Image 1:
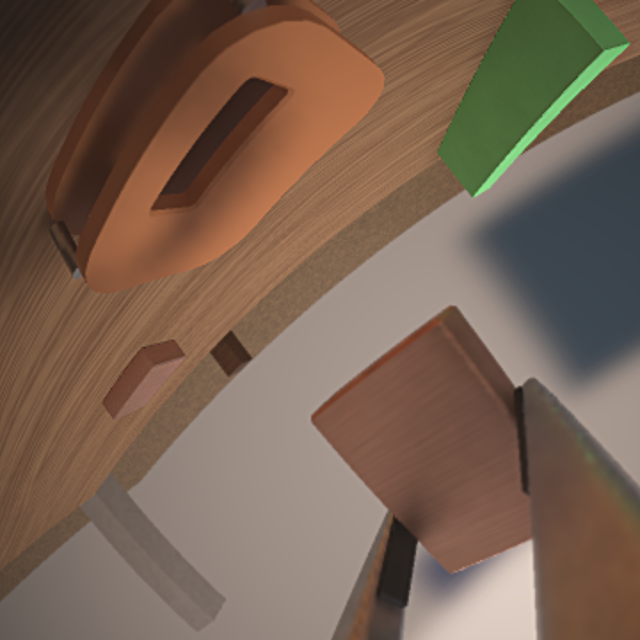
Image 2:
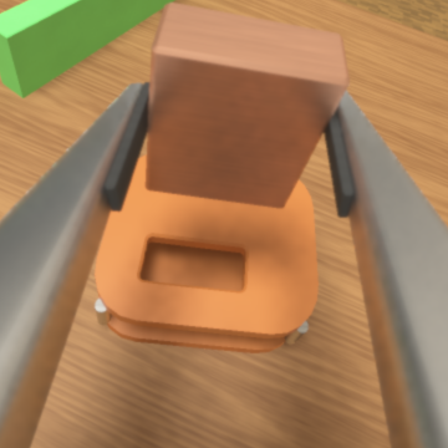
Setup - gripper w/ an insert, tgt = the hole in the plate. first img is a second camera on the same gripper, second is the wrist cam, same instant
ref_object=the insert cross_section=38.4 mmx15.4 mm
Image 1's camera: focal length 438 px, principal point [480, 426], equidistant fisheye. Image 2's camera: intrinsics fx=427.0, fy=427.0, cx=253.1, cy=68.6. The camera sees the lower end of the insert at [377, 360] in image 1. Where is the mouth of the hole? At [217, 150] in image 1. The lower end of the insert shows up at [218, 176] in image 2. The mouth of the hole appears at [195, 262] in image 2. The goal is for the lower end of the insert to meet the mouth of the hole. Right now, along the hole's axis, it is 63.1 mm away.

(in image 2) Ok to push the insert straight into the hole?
Yes. It's lined up and straight, so push it straight in.

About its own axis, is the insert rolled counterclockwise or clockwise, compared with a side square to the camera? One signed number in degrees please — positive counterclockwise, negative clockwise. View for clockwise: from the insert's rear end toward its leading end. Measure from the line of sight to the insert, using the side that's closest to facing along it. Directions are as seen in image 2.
8
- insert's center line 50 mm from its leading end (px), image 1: [510, 523]
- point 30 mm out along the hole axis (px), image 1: [285, 242]
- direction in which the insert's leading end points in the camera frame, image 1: [-0.58, -0.76, -0.30]
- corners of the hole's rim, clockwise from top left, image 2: [148, 234], [246, 247], [244, 290], [138, 278]
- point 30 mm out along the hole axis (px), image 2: [204, 228]
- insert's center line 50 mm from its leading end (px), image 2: [253, 47]
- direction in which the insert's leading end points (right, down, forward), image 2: [-0.20, 0.69, 0.69]
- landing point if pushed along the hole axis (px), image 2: [195, 261]
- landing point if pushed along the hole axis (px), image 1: [217, 150]
